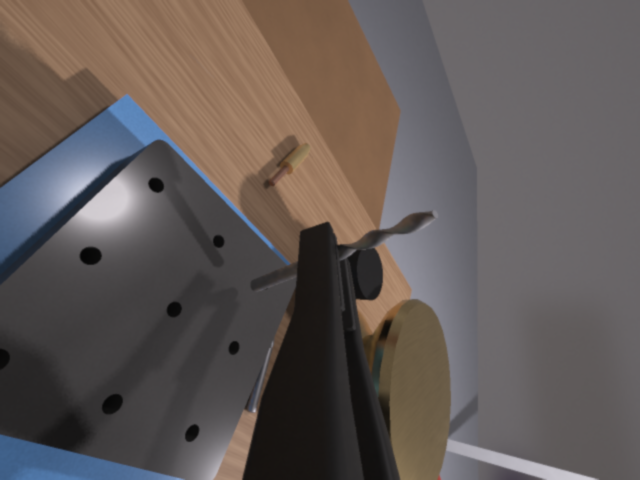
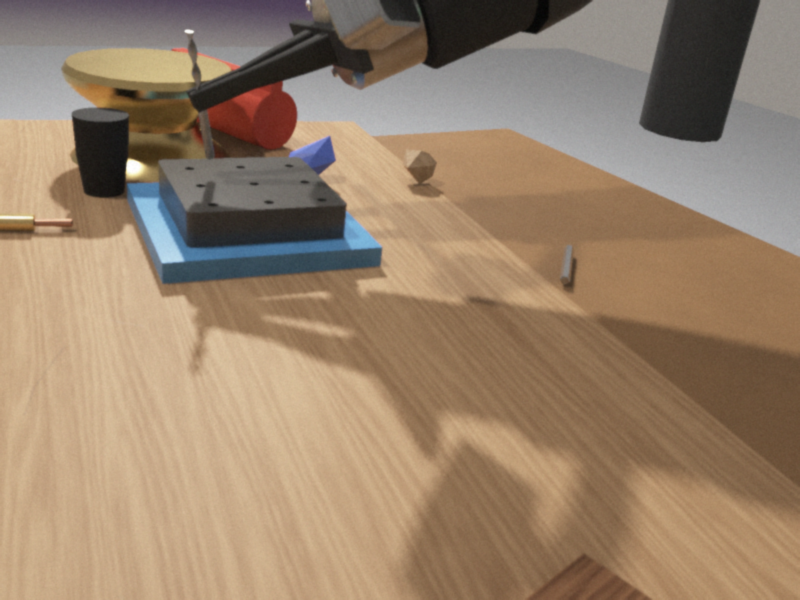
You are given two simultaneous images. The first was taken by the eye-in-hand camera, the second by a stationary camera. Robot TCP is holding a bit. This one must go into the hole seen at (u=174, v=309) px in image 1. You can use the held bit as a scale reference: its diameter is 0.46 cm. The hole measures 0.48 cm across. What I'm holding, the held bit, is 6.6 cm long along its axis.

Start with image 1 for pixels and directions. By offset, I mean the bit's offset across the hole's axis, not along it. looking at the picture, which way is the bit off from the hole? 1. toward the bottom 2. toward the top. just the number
2

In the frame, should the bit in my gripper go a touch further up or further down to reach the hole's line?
down

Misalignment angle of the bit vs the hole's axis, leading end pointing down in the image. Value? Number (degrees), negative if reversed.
+14

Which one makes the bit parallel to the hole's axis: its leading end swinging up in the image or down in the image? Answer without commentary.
Up

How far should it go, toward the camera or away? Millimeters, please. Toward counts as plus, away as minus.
+24 mm

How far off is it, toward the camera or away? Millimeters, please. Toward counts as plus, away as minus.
-24 mm
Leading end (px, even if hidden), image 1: (254, 286)
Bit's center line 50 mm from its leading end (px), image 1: (376, 237)
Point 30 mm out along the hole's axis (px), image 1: (236, 313)
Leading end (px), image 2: (210, 157)
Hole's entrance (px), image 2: (254, 183)
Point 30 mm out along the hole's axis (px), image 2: (256, 126)
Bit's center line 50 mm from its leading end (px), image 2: (194, 64)
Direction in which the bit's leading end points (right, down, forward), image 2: [0.01, 0.79, 0.62]
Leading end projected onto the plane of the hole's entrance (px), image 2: (210, 174)
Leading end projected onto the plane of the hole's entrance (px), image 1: (238, 286)

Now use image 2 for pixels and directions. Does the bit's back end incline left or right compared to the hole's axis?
Left

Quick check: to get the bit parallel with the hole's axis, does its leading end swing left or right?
Left
